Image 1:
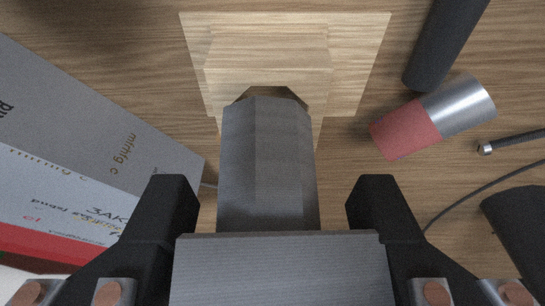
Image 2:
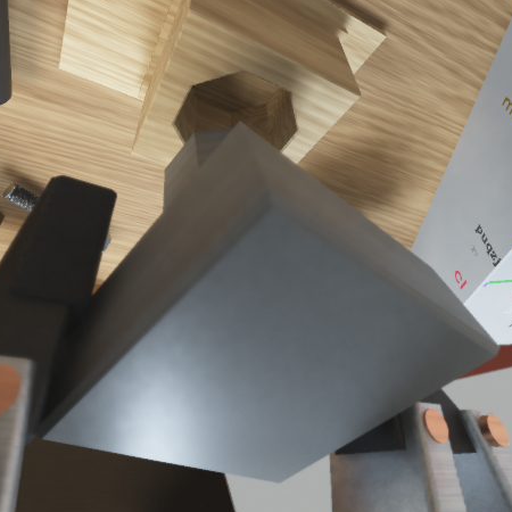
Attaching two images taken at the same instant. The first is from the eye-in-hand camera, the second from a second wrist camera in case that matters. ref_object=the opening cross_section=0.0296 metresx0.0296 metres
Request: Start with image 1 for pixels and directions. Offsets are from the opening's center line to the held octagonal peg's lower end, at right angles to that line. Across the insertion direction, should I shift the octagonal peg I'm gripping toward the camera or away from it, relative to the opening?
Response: I should shift it away from the camera.
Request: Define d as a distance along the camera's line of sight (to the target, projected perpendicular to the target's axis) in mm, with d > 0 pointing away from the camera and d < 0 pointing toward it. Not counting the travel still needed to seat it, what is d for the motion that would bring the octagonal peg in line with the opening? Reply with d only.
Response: 9.0
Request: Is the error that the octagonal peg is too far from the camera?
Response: No
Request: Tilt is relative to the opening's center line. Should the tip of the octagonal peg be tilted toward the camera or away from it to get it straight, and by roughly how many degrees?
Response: Away from the camera, 19°
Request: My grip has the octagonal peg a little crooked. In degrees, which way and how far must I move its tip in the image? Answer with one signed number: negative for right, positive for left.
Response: -2°
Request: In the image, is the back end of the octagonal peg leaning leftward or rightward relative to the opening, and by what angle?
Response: Rightward, 2°
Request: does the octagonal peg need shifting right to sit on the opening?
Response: yes
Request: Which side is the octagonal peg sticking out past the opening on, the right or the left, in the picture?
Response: left
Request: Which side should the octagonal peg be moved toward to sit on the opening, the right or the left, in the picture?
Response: right
